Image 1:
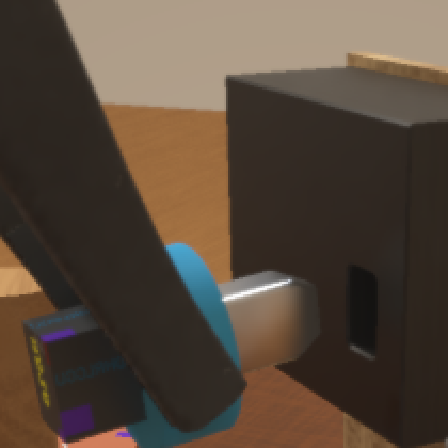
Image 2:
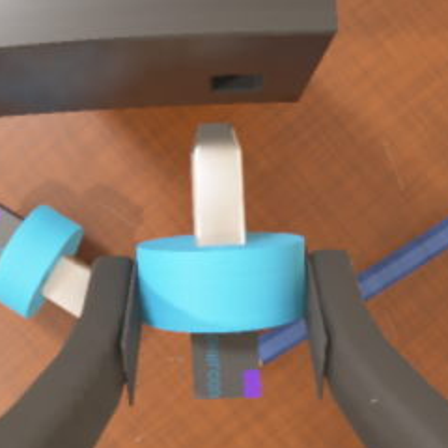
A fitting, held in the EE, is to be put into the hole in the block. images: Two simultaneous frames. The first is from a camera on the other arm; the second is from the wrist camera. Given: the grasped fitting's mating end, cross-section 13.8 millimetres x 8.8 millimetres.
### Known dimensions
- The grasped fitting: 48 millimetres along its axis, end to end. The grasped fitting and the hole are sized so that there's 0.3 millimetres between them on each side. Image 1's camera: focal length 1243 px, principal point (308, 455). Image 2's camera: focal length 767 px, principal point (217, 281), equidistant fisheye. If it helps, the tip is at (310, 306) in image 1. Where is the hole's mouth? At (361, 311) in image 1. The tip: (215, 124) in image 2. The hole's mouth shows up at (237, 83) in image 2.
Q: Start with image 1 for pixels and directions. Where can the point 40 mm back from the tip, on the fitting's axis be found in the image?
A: (89, 369)

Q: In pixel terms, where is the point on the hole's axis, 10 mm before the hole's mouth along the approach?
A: (309, 320)

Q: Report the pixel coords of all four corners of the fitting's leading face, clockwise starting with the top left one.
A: (300, 278), (316, 286), (321, 335), (305, 326)

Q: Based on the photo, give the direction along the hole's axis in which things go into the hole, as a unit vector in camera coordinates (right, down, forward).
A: [0.88, -0.20, 0.44]

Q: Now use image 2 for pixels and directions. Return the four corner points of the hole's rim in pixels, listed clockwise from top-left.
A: (211, 76), (265, 74), (261, 90), (212, 92)

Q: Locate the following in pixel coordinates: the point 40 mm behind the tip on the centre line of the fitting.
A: (224, 345)

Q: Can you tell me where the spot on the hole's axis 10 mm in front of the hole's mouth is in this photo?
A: (239, 138)

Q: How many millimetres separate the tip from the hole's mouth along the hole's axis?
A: 7 mm

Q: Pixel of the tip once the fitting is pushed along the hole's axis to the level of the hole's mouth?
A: (213, 83)

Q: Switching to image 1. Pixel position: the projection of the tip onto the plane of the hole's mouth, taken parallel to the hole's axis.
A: (348, 300)

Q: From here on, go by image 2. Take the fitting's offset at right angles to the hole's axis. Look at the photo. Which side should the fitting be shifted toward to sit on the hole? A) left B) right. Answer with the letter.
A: B

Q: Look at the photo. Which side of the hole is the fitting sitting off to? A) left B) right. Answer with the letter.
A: A

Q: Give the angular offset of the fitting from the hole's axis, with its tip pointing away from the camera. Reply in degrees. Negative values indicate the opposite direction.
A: -6

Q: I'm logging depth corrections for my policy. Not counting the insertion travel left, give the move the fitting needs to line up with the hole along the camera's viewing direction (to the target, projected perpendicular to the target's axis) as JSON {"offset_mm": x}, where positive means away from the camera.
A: {"offset_mm": 1}

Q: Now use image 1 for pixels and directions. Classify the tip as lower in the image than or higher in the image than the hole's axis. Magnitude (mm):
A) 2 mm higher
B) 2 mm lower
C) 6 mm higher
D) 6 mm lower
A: A

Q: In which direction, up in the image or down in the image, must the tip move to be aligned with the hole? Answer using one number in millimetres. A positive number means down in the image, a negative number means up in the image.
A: 2

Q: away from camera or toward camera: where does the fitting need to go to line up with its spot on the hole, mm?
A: toward camera, 4 mm

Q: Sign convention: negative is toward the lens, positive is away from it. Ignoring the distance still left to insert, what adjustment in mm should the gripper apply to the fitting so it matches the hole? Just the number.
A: -4
